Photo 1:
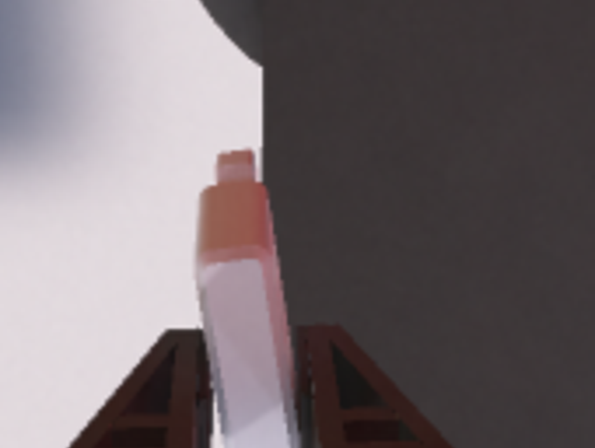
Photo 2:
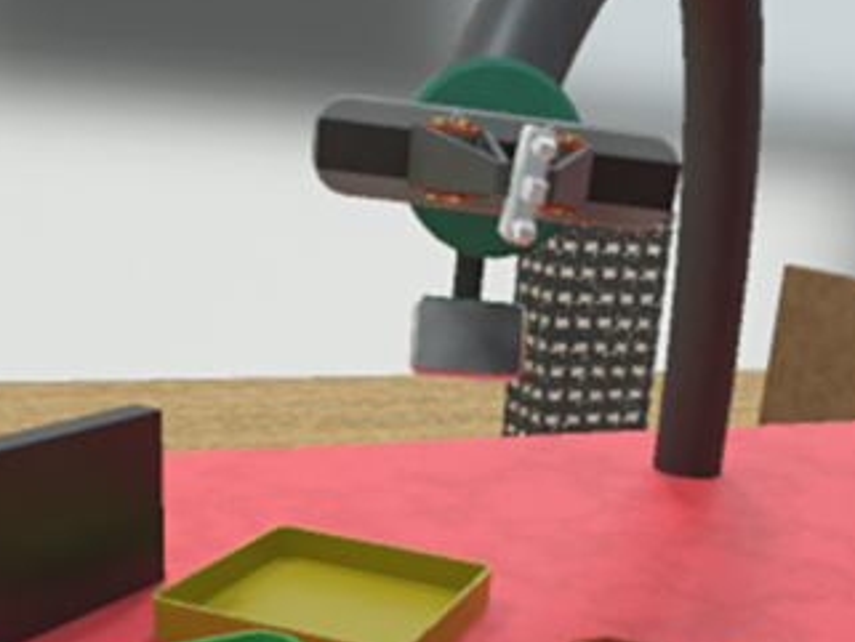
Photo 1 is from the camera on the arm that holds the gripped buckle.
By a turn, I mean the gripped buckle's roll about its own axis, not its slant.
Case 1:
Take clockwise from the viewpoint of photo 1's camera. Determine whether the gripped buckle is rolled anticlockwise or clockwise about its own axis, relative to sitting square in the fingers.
anticlockwise
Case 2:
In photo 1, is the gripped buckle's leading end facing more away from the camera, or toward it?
away
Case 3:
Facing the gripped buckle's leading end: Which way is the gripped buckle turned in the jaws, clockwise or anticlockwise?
clockwise
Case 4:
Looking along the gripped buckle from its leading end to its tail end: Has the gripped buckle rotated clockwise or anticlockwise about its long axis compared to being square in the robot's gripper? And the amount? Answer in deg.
clockwise, 7°
